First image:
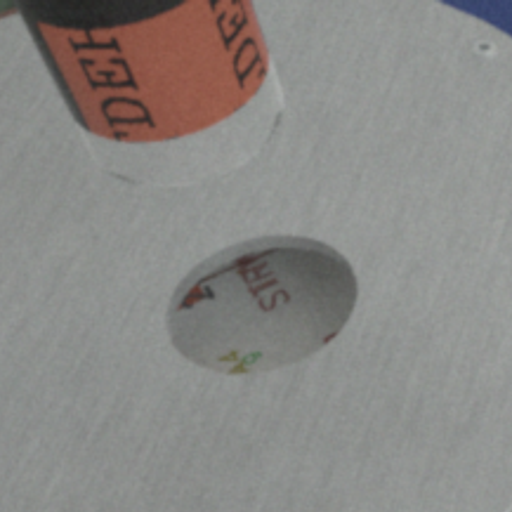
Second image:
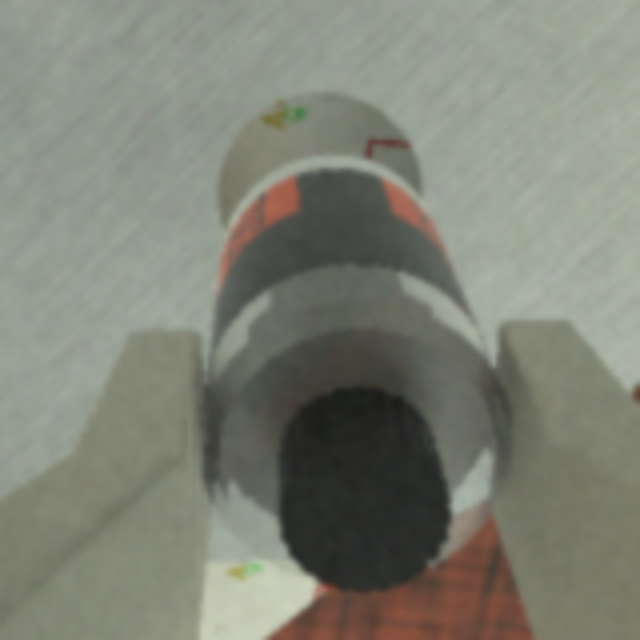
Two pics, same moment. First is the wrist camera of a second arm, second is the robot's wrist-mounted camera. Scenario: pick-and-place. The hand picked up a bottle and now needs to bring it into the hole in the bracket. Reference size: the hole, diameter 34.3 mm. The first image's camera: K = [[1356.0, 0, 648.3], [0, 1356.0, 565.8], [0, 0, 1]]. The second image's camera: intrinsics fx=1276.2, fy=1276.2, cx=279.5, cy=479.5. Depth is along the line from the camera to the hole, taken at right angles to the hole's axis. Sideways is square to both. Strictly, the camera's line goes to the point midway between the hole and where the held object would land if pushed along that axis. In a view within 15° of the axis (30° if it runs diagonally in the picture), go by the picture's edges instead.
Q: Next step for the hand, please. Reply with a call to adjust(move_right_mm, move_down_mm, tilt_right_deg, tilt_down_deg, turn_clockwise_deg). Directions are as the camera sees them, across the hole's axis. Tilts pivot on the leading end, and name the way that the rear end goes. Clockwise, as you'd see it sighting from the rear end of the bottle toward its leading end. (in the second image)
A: adjust(-0.2, 0.3, 0, 0, 0)
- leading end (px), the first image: (190, 129)
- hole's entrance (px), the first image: (261, 301)
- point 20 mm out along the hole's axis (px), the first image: (225, 215)
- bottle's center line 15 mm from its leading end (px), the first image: (155, 45)
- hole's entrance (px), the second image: (320, 197)
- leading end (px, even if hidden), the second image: (330, 260)
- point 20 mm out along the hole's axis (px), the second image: (324, 229)
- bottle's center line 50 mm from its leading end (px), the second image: (348, 397)
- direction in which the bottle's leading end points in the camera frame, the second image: [0.00, -0.45, 0.90]
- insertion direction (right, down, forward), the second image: [-0.01, -0.45, 0.89]
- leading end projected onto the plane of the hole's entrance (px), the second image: (321, 195)
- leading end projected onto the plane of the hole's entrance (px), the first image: (261, 300)
